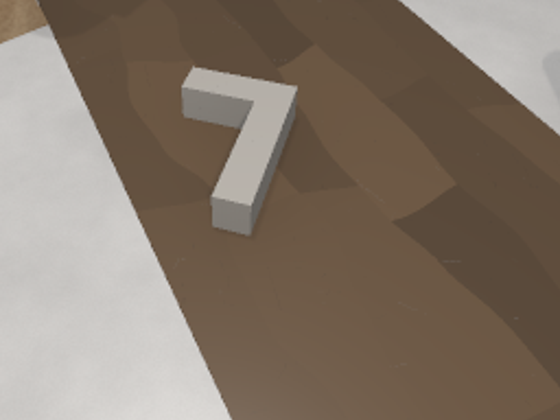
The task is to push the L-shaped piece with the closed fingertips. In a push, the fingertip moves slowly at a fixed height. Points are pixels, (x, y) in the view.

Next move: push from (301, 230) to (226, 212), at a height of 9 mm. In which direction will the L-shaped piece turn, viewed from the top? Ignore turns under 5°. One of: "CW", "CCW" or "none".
CW
